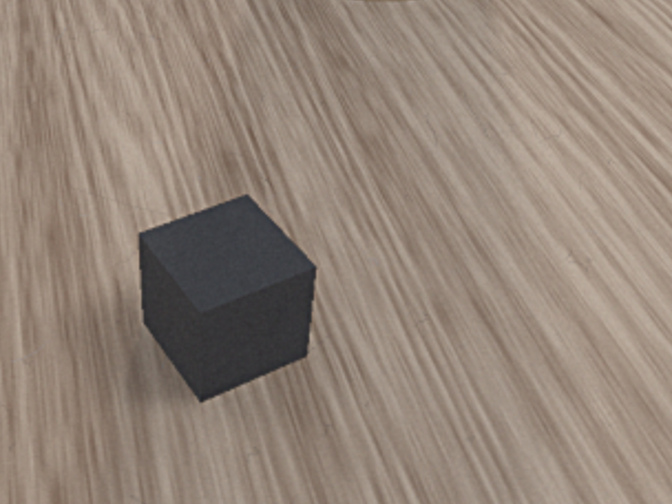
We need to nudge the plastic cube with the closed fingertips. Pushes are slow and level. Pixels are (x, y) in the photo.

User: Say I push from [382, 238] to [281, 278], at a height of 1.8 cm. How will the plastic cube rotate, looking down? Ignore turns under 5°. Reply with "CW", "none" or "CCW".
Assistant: CW
